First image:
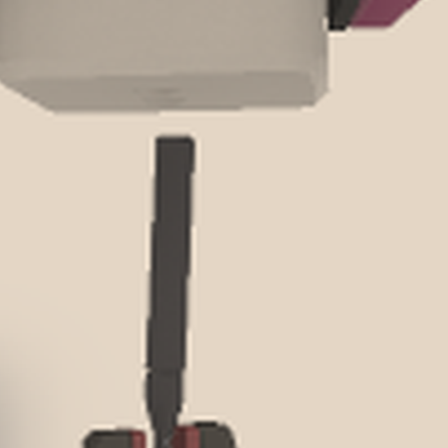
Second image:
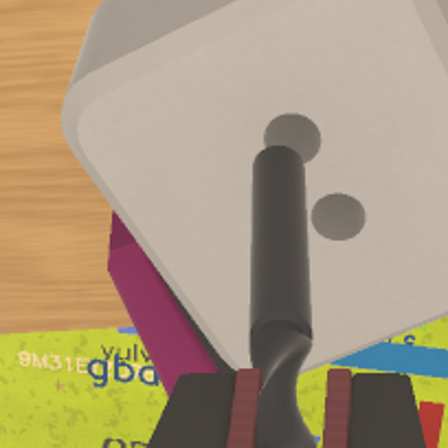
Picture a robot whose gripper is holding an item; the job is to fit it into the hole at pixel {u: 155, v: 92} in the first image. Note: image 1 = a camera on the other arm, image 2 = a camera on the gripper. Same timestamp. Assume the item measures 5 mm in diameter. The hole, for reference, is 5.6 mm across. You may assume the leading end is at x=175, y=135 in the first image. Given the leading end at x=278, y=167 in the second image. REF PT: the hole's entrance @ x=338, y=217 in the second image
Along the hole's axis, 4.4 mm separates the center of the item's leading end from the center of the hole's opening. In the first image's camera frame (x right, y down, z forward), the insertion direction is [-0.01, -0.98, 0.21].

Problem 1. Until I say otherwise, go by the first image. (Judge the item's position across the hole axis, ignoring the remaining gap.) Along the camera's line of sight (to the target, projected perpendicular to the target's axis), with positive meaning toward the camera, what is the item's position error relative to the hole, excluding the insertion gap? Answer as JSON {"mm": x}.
{"mm": -9.7}

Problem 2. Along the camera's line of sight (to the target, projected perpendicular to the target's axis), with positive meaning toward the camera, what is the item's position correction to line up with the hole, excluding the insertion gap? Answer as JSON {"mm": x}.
{"mm": 9.7}

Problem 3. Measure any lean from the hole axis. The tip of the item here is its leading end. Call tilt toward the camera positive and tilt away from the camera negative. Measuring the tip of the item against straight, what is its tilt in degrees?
+2°

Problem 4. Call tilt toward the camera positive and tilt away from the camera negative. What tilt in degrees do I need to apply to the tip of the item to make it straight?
-2°
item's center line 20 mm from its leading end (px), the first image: x=168, y=296
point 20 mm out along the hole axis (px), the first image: x=158, y=260
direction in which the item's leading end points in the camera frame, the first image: [0.05, -0.98, 0.18]
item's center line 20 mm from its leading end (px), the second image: x=280, y=279
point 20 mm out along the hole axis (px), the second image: x=337, y=335
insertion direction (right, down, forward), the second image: [-0.03, -0.69, 0.73]
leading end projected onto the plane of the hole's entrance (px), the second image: x=280, y=144
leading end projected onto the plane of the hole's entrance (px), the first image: x=175, y=101

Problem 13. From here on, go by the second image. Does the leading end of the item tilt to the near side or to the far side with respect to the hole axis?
far side

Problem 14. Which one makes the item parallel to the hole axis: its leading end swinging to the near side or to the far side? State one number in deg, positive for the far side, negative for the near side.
-3
